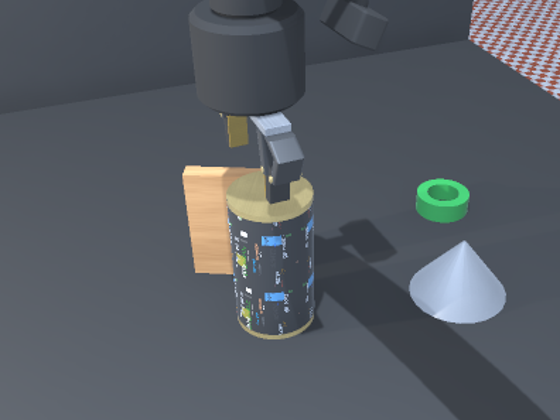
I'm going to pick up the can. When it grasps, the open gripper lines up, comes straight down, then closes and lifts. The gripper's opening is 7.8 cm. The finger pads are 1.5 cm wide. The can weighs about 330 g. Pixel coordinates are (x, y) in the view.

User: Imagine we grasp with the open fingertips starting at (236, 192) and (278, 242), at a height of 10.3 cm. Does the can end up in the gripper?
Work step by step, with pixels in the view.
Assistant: Way in: clear.
The fingers overlap it by 1.9 cm from their tips.
Width at the pads: 6.4 cm
Once gripped, the pads press on it about 10° from head-on.
Weight: about 330 g
Center of mass: (273, 256), 1.1 cm horizontally from the middle of where it's gripped
The pads can hold that.
Answer: Yes.
